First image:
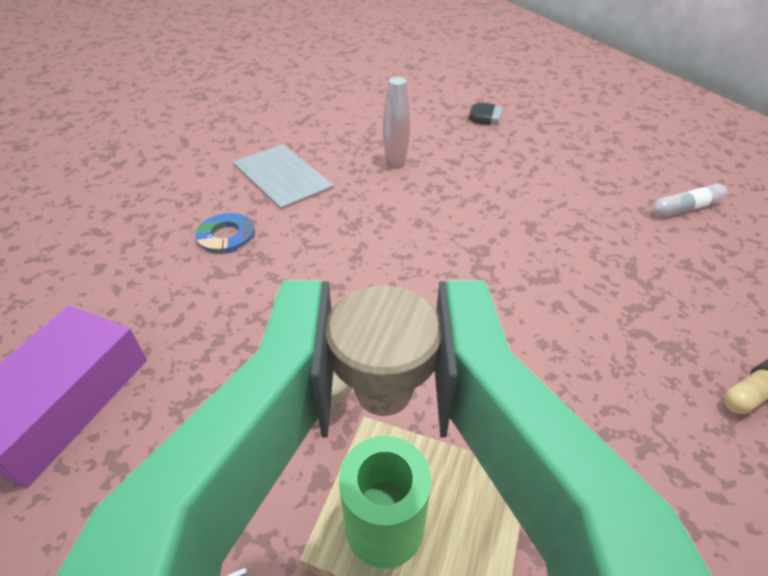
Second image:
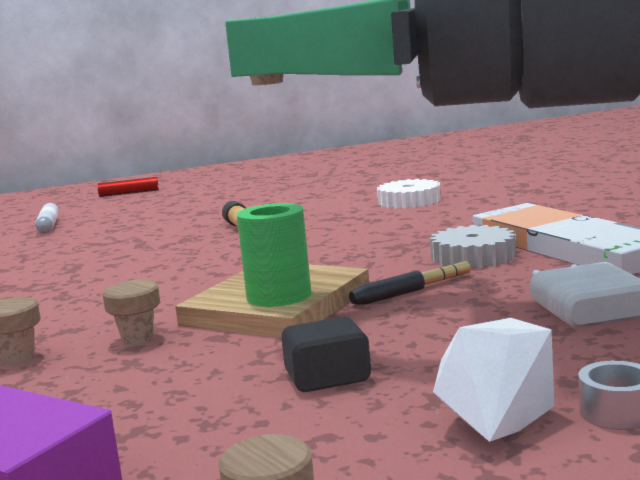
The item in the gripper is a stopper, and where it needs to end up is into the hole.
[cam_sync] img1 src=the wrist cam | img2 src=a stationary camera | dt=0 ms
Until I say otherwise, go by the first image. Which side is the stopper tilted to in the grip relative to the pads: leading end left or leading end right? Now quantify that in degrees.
0.0°
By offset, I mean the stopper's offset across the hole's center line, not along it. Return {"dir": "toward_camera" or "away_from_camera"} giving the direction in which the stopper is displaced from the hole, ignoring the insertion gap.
{"dir": "toward_camera"}
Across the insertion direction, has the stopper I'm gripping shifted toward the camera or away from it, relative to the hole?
It has shifted toward the camera.
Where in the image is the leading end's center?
(384,391)
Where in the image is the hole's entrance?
(385,477)
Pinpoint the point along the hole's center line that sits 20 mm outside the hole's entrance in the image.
(385,447)
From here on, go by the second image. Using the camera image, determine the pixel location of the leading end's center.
(267,83)
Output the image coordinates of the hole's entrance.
(269,210)
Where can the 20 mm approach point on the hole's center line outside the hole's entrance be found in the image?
(265,167)
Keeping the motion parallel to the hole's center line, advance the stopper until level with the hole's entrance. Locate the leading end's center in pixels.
(280,210)
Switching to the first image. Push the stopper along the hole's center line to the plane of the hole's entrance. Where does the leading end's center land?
(384,492)
